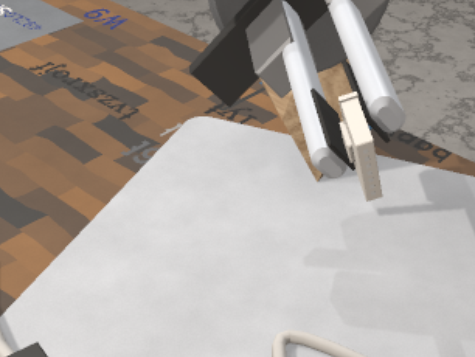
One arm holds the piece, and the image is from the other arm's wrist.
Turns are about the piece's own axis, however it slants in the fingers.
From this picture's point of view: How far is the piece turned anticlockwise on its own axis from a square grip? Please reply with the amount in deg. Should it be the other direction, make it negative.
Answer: -27
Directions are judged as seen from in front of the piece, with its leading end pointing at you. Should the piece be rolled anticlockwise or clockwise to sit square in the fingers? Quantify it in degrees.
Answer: Anticlockwise, 27°
